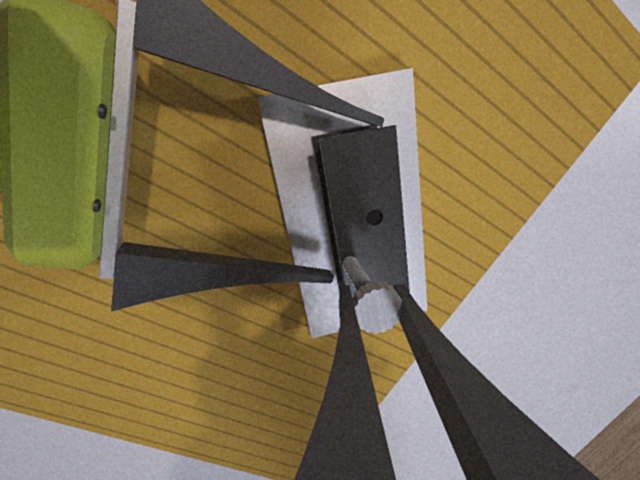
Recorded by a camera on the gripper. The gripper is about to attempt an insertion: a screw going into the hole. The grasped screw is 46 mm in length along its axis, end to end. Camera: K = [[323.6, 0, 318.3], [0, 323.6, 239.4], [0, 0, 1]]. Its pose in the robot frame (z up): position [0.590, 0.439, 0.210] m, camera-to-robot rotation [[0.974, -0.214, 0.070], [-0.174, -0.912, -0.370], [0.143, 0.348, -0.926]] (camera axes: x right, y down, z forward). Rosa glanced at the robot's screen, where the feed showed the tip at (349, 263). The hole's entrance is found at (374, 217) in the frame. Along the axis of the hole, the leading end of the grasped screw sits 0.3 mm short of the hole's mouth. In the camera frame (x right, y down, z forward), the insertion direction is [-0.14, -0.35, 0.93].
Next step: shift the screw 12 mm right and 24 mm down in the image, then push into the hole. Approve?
No. That move goes the wrong way. Move the screw 12 mm right and 24 mm up in the image. Then guide it straight in.

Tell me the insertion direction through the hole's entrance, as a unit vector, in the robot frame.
[0.00, 0.00, -1.00]

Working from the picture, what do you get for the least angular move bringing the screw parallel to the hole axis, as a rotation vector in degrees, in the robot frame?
[2, 0, 0]

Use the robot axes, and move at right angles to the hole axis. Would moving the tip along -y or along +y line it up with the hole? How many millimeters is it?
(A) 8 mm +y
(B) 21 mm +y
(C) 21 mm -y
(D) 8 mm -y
B

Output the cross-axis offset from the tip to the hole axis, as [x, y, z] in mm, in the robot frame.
[15.6, 21.1, 0.0]
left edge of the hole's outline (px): (366, 218)
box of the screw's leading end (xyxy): [342, 256, 357, 270]
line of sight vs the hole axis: 25 deg
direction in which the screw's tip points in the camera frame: [-0.14, -0.32, 0.94]
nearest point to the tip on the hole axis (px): (374, 217)
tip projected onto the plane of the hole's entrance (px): (349, 263)
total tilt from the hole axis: 2 deg
